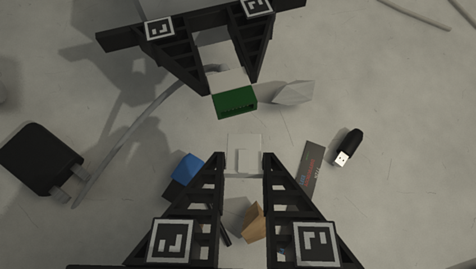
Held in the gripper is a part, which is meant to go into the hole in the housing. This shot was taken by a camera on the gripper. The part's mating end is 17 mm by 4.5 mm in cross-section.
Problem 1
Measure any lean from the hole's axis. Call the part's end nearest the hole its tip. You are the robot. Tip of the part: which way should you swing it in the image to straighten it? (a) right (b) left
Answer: b
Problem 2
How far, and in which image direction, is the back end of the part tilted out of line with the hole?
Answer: 16° to the left
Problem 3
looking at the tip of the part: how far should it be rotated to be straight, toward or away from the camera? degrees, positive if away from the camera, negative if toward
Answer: -10°
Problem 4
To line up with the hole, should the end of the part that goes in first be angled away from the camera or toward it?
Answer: toward
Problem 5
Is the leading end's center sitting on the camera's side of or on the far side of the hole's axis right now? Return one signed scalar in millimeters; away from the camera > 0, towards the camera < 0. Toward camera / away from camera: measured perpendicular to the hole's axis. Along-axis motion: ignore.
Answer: 9.0
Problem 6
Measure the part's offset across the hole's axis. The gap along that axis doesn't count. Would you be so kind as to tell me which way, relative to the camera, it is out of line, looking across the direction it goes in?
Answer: Away from the camera
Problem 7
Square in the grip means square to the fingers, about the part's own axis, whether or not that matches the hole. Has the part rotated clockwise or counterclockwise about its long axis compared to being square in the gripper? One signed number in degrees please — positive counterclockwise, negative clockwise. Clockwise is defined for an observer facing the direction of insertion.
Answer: 0
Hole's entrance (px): [237, 110]
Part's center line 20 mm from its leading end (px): [243, 170]
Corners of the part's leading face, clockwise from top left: [227, 133], [260, 133], [260, 138], [228, 137]
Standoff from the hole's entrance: 10.3 mm
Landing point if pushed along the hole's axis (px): [238, 119]
